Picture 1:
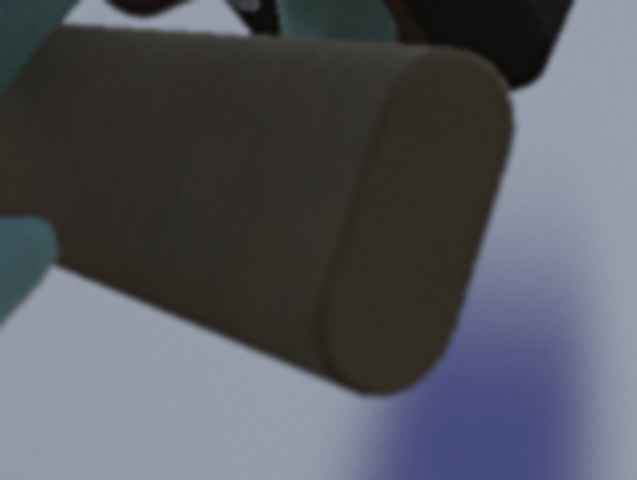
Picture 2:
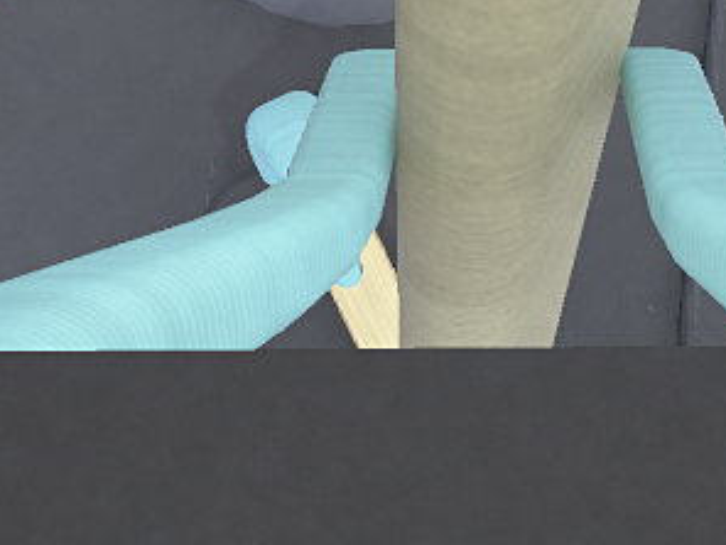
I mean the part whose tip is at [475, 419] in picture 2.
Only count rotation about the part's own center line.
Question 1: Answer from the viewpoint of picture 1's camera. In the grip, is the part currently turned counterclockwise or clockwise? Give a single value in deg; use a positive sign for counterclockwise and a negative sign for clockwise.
27.5

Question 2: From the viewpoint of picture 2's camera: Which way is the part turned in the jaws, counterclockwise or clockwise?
clockwise

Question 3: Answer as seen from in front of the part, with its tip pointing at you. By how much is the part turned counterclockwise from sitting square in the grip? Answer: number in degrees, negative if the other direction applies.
27.5

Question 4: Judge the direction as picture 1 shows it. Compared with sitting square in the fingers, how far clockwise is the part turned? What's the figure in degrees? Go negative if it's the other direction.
-27.5
